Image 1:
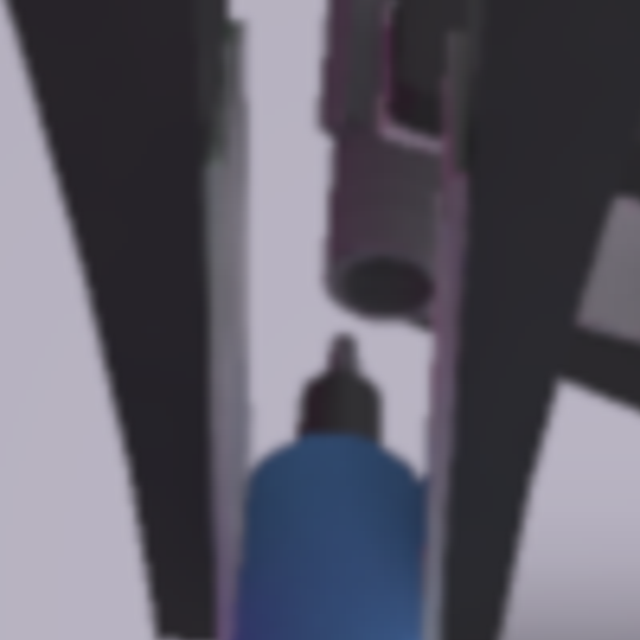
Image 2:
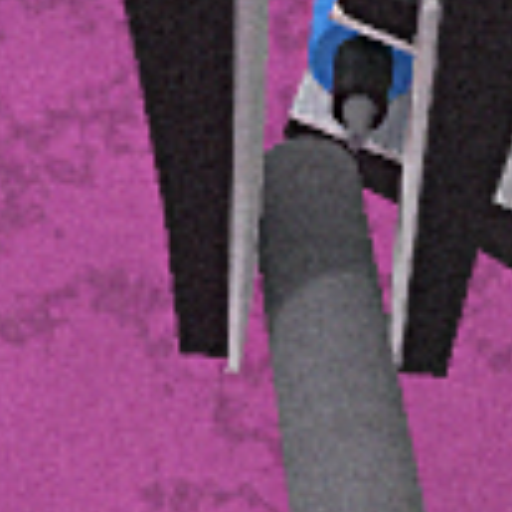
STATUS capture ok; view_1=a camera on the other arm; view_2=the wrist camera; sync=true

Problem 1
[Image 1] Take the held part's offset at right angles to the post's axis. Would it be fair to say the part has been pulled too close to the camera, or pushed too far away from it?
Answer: pushed
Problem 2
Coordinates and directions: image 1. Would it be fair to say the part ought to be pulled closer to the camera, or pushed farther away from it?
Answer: pulled
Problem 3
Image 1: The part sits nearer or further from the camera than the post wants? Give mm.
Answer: Further, 5.1 mm.
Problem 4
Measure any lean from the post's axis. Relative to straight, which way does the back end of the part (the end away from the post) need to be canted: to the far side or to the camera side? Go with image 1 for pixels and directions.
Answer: Far side
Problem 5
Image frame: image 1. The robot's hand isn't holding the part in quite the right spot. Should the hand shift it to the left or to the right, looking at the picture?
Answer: It should shift it to the left.
